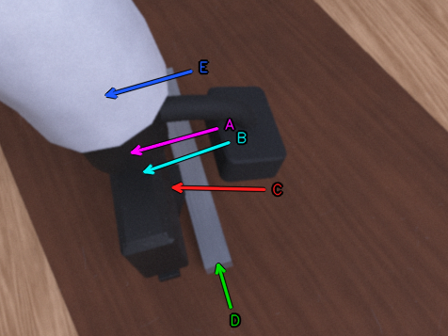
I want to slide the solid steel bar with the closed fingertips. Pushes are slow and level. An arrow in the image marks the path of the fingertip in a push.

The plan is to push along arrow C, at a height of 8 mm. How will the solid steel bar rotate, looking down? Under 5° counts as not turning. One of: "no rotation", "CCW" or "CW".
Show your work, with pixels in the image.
The push goes from (264, 189) to (173, 187).
In the image, it goes mostly left.
The center of mass is at (187, 159).
The push's line passes below the center of mass.
Pushing left, below the center of mass, turns it clockwise.
Answer: CW
